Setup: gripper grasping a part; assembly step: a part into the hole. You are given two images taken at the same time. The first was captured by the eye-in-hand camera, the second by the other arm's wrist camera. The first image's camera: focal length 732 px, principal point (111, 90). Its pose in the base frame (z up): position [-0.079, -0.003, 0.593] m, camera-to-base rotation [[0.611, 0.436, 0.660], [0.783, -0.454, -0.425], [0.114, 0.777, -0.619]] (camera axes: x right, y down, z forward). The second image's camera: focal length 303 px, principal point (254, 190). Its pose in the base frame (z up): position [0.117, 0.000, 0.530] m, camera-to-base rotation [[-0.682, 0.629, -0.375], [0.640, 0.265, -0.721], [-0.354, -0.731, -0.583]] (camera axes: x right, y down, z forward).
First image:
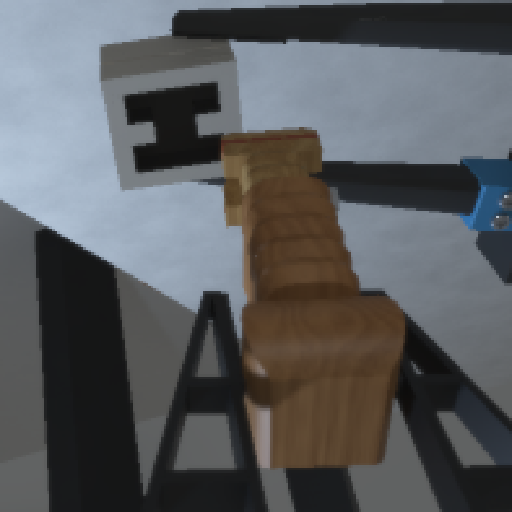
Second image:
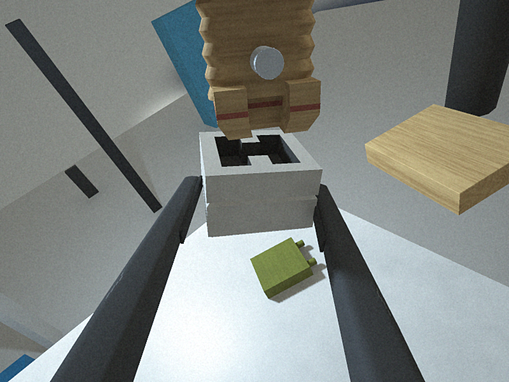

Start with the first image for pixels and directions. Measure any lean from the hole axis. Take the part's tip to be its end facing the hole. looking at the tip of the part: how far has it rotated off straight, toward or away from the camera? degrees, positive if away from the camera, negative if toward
-5°
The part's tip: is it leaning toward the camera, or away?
toward
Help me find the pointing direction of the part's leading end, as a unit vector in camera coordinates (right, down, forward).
[0.03, -0.56, 0.83]
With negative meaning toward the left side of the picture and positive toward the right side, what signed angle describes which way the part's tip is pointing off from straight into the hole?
+4°
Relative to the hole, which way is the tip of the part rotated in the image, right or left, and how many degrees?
Right, 4 degrees
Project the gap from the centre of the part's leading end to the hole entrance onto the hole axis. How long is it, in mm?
16.0 mm
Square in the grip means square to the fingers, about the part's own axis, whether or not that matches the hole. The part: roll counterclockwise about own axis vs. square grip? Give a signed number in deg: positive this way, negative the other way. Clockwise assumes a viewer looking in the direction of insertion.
6
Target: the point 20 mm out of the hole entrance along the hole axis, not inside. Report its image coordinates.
(182, 169)
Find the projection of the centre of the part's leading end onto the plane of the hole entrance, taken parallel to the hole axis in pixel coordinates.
(254, 127)
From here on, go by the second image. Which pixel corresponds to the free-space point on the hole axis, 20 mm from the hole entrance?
(256, 89)
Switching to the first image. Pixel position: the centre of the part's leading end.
(265, 159)
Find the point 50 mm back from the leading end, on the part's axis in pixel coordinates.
(302, 321)
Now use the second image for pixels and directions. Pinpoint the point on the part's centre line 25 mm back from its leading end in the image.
(254, 12)
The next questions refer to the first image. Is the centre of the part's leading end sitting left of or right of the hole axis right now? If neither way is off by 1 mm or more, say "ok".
Right
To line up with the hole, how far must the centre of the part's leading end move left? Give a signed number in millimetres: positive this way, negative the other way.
20.7
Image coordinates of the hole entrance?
(175, 128)
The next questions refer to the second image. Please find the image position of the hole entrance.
(254, 148)
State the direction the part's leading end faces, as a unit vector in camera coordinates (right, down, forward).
[0.07, 0.87, 0.49]
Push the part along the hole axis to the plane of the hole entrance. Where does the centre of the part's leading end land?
(258, 178)
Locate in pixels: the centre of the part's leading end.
(261, 124)
